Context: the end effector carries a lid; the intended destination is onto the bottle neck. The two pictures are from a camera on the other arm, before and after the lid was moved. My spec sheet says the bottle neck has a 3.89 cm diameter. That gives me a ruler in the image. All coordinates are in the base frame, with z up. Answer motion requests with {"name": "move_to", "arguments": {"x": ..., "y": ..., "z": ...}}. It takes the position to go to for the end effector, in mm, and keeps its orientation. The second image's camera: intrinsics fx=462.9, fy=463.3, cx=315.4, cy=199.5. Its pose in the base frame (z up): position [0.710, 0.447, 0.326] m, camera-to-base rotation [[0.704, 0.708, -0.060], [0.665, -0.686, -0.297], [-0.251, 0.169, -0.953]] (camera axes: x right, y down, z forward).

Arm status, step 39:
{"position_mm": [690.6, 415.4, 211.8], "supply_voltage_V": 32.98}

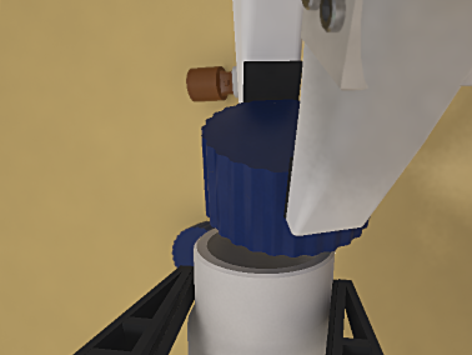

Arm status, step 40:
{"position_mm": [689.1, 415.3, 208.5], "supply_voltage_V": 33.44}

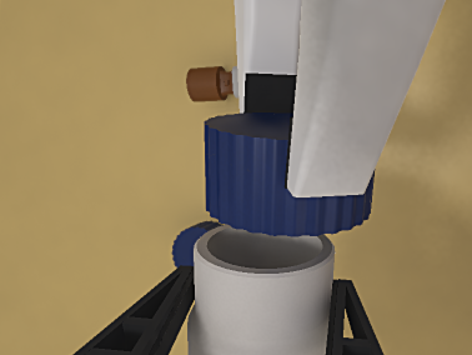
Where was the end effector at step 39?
[690.6, 415.4, 211.8]
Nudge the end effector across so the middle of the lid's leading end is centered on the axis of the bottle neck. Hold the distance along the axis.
{"name": "move_to", "arguments": {"x": 684.9, "y": 411.6, "z": 211.2}}
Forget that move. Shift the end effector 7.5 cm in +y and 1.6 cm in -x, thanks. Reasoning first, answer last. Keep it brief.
Now at [689.1, 415.3, 208.5]
Move by [-16.0, 75.0, 0.0]
x: 689.1 - 16.0 = 673.1
y: 415.3 + 75.0 = 490.3
z: 208.5 + 0.0 = 208.5
Final answer: {"name": "move_to", "arguments": {"x": 673.1, "y": 490.3, "z": 208.5}}
